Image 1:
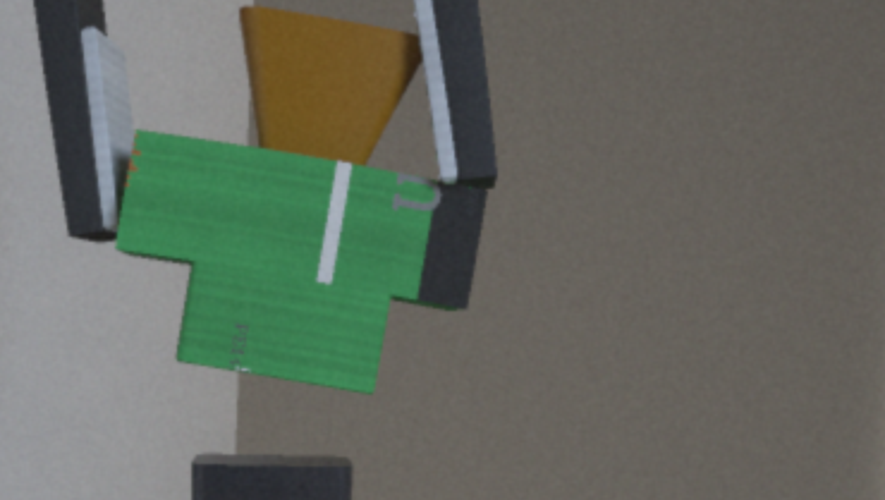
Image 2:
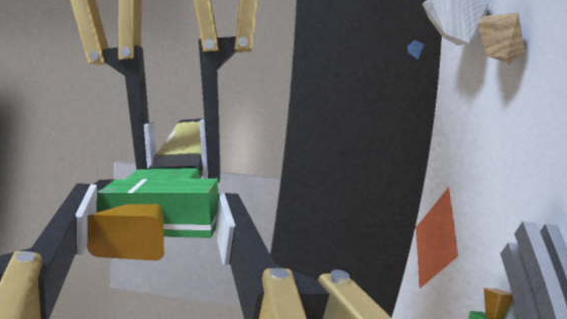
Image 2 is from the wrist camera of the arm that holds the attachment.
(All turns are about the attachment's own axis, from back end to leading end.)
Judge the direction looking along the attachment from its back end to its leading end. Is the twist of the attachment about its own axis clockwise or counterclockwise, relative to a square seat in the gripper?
counterclockwise

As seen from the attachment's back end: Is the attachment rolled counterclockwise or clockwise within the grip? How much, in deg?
counterclockwise, 10 degrees
